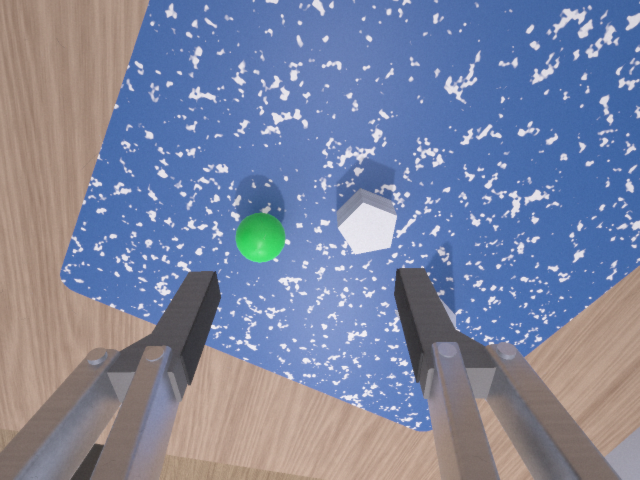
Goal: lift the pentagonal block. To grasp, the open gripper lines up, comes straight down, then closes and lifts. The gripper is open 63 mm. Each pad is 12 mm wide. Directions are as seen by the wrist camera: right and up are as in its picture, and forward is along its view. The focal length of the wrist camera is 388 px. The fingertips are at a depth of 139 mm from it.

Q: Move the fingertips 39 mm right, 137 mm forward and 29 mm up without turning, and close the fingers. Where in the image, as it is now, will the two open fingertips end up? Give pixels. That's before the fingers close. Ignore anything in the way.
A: (324, 221) and (413, 220)

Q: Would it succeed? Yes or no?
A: Yes

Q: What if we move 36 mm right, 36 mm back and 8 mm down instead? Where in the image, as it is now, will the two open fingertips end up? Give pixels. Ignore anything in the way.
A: (318, 332) and (558, 329)

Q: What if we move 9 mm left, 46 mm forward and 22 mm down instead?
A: (225, 320) and (357, 318)

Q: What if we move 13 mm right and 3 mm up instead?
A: (256, 277) and (432, 274)

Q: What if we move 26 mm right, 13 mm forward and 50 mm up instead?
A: (293, 152) and (455, 149)

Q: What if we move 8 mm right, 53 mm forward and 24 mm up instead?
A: (262, 223) and (389, 221)

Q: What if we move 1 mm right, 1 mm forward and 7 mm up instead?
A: (221, 263) and (395, 260)

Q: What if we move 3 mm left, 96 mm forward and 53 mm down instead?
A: (255, 353) and (360, 352)

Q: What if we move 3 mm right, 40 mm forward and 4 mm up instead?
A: (248, 266) and (384, 264)
